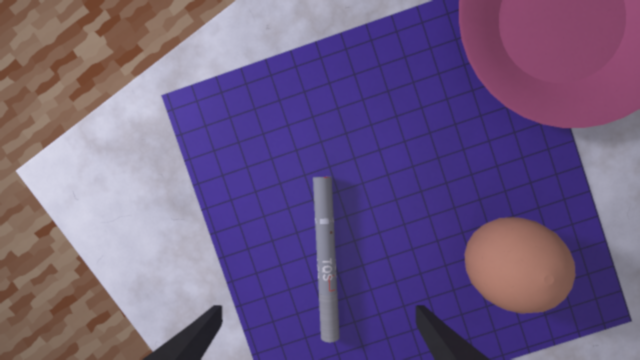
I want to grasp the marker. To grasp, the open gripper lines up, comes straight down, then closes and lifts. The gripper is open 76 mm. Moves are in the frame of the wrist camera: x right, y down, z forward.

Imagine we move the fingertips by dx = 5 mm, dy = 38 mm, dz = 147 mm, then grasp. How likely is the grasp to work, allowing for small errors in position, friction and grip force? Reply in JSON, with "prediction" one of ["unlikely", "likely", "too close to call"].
{"prediction": "likely"}

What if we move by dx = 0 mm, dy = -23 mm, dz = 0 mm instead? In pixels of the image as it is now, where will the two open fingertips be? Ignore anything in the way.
[222, 254] and [415, 254]

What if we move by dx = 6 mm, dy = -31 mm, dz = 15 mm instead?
[248, 229] and [419, 228]

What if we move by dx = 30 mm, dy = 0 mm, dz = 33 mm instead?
[303, 285] and [455, 285]

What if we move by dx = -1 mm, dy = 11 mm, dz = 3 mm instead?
[221, 337] and [410, 337]

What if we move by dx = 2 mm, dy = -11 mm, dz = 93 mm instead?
[266, 240] and [376, 239]

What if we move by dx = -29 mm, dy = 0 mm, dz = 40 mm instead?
[191, 280] and [336, 280]
